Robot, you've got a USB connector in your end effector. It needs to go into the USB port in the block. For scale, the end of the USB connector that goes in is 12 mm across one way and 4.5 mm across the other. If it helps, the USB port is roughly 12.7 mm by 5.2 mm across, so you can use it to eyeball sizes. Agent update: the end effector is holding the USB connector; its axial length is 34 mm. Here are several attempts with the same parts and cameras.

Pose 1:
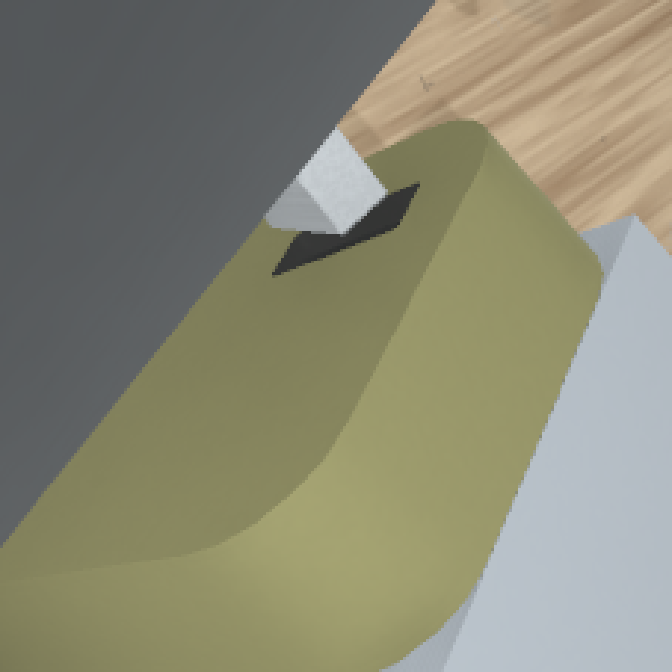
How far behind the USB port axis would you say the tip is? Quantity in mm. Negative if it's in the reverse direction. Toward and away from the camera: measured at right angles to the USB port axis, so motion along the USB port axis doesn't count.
0.1
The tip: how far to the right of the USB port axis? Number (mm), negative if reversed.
0.1
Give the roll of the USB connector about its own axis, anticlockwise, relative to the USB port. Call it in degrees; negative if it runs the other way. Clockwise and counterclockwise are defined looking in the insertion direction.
-29
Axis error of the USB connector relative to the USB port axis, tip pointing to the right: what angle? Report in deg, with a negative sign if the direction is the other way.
-4
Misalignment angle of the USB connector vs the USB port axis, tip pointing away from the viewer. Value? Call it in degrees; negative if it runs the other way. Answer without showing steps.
-2
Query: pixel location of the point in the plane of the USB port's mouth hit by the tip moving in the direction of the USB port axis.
(344, 229)

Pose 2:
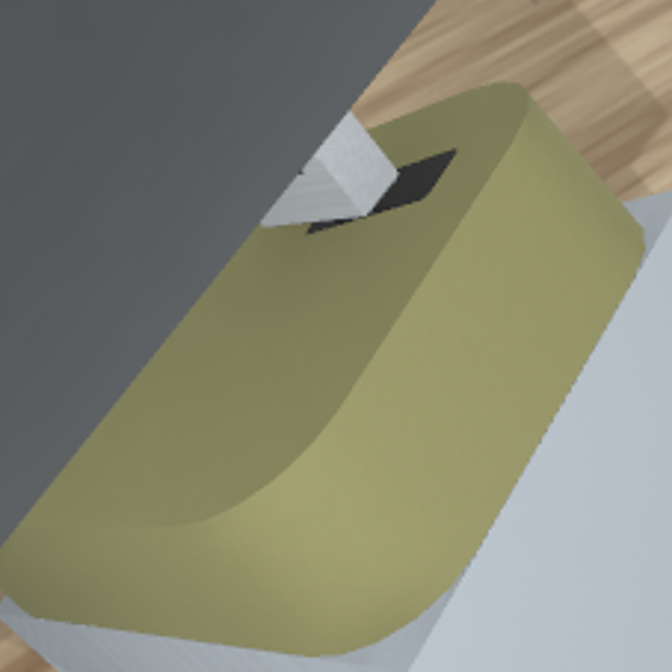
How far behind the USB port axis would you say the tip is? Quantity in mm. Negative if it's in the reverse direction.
3.4
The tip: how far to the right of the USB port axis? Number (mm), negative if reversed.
-3.0
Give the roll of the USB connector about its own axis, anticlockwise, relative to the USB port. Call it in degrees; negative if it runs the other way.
-7
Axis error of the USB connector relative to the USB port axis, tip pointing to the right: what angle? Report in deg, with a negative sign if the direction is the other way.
-3
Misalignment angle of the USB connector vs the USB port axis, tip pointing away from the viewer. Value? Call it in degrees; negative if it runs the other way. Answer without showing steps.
4
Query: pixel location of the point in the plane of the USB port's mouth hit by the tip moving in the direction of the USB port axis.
(334, 209)

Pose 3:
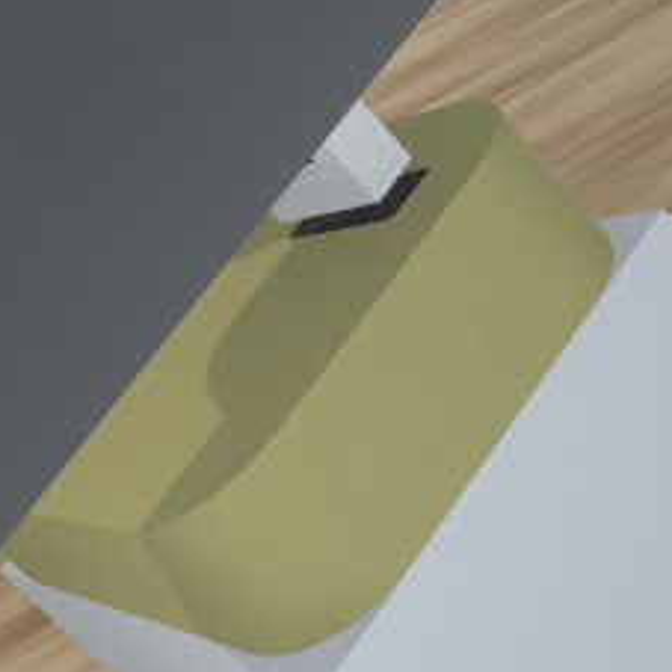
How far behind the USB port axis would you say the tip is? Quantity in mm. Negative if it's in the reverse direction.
0.0
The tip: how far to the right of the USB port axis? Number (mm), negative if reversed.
0.0
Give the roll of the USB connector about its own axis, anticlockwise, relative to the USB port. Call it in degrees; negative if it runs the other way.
0
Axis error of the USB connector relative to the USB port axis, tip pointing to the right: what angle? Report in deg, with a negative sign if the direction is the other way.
0
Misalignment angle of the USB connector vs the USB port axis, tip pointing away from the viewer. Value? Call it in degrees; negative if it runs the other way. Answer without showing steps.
0
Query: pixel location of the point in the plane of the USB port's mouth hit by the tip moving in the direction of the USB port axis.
(355, 205)

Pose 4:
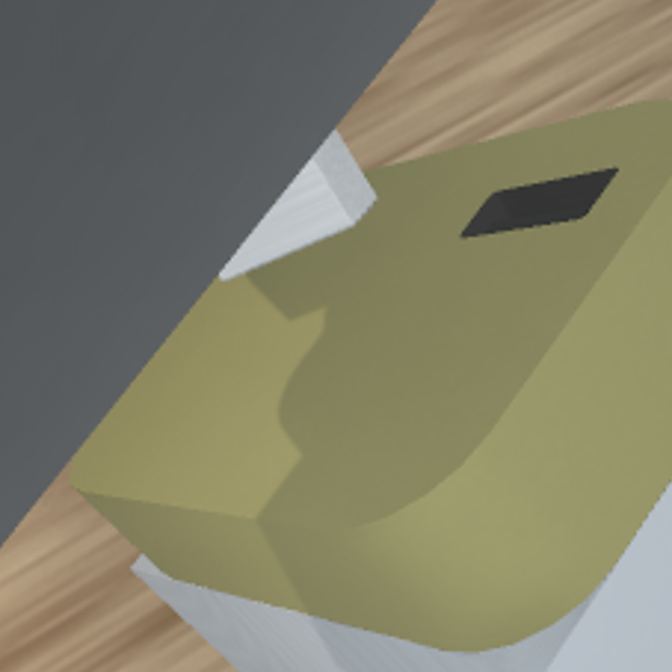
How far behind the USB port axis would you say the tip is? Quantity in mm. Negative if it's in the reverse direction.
-6.0
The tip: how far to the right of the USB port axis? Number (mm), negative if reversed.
-13.9
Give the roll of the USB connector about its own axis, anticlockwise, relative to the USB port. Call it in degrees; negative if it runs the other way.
23
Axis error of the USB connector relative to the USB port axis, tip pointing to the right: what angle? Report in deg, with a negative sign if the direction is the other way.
-10
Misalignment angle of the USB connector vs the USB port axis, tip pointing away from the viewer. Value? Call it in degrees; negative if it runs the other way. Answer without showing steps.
-10
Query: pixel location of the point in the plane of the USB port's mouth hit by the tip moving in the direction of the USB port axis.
(401, 353)

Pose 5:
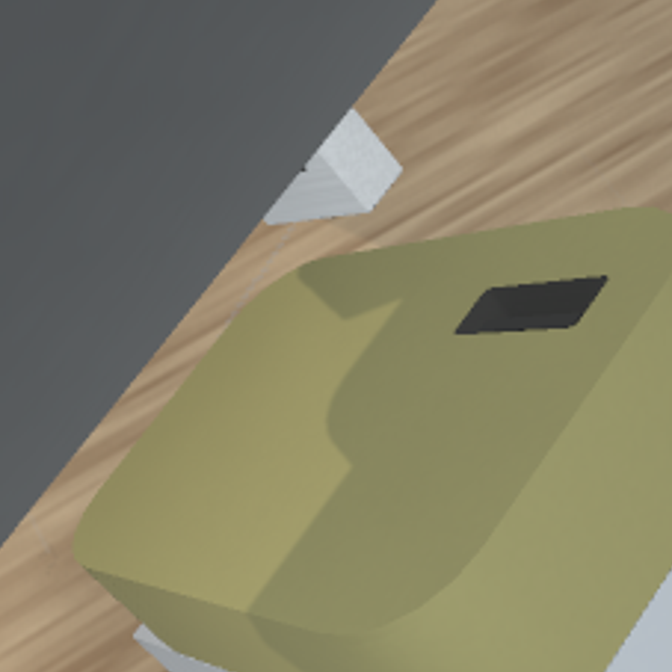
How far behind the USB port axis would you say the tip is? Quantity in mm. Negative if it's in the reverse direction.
0.3
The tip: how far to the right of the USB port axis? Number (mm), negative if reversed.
-5.2
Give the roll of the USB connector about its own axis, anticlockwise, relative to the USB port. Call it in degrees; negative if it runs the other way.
0
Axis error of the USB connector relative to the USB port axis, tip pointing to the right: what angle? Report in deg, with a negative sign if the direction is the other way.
-2
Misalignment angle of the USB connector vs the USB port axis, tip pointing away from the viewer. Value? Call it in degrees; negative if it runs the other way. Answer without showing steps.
3
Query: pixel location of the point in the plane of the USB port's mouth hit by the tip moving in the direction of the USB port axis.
(470, 348)
